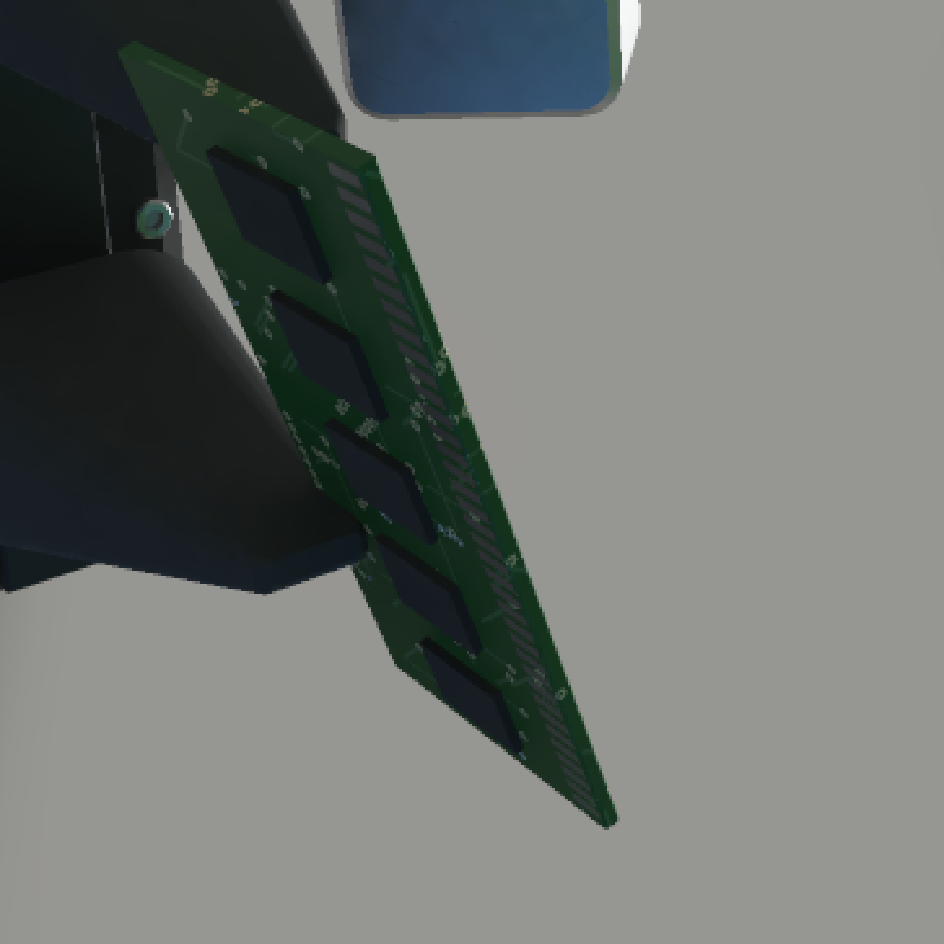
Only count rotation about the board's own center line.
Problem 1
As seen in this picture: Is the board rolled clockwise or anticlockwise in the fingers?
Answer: Anticlockwise
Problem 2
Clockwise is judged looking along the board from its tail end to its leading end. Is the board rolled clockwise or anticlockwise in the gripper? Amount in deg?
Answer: 18° clockwise
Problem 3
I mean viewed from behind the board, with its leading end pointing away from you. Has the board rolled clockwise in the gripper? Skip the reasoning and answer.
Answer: Yes
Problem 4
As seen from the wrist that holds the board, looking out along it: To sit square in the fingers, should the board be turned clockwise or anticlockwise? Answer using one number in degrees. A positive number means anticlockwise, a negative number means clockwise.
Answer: 18
